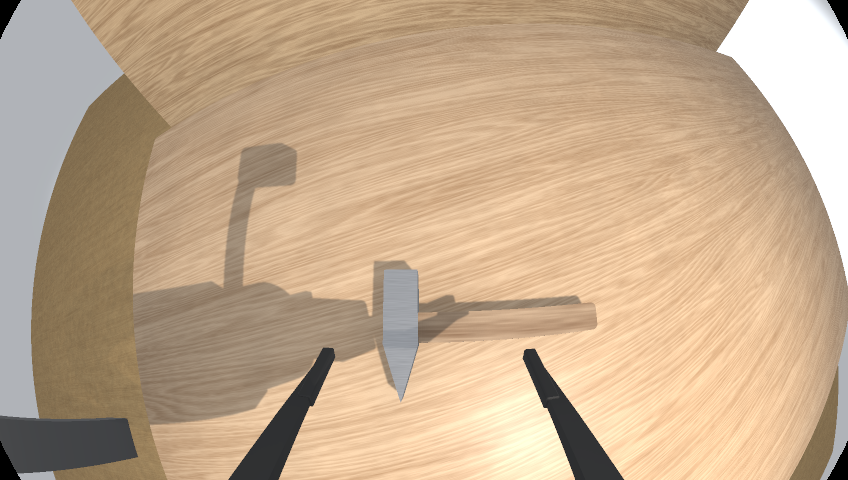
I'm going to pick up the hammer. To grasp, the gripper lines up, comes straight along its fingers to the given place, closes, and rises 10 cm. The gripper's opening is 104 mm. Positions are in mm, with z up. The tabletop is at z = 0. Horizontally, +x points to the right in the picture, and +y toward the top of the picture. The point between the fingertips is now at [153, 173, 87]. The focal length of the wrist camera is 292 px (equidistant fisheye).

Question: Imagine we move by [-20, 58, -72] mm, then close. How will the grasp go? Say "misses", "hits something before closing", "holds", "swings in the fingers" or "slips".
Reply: holds
